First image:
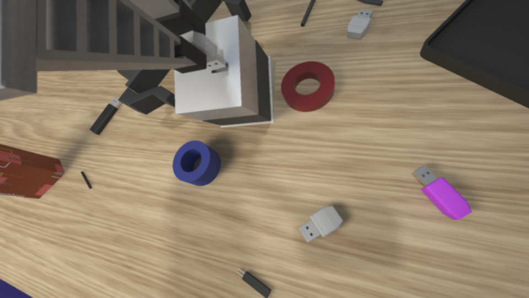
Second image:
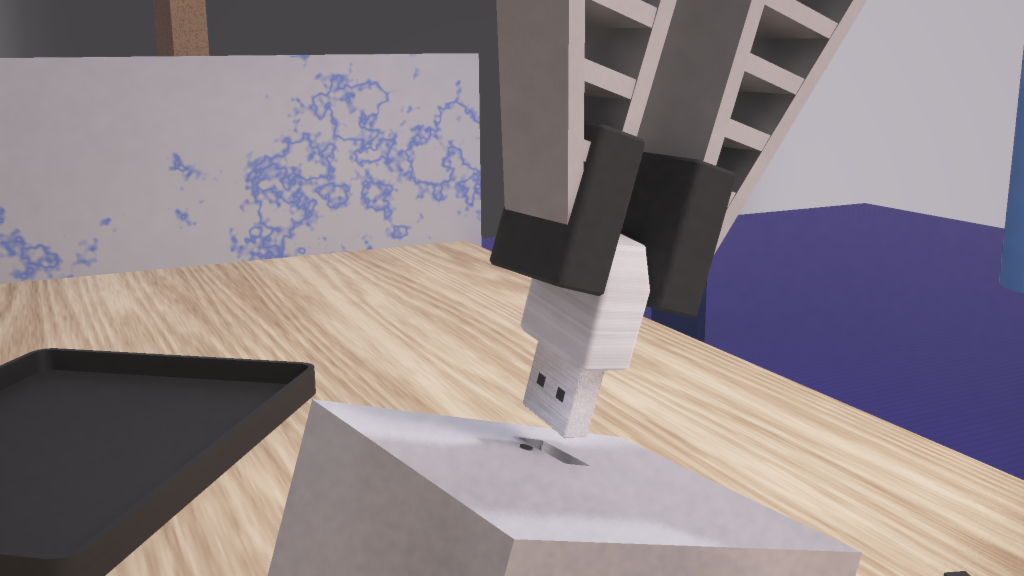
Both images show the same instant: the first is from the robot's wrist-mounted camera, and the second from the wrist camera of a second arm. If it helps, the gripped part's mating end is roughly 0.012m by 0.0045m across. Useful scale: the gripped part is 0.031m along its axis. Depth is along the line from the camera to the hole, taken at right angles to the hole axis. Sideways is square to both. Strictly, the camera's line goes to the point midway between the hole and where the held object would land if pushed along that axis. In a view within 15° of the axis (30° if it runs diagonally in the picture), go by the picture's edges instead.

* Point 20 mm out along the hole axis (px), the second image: (586, 325)
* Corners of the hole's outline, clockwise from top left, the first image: (211, 66), (227, 63), (227, 70), (211, 73)
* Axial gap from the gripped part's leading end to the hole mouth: 4.4 mm
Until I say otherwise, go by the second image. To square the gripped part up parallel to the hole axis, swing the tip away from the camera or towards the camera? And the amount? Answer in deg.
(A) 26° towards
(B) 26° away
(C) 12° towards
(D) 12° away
C
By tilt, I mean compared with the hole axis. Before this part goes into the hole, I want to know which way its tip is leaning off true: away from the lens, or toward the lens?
Away from the lens
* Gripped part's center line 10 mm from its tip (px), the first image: (208, 58)
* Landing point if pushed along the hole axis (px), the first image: (221, 68)
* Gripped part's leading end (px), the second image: (553, 420)
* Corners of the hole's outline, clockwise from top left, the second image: (516, 437), (542, 440), (591, 466), (565, 463)
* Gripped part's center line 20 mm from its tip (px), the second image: (585, 299)
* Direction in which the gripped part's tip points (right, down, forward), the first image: [0.46, 0.16, 0.87]
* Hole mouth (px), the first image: (219, 68)
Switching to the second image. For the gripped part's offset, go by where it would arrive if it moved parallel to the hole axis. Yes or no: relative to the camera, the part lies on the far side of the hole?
Yes
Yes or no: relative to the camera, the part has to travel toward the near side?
Yes
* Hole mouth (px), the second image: (553, 451)
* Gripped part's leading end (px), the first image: (218, 65)
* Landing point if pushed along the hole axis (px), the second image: (546, 447)
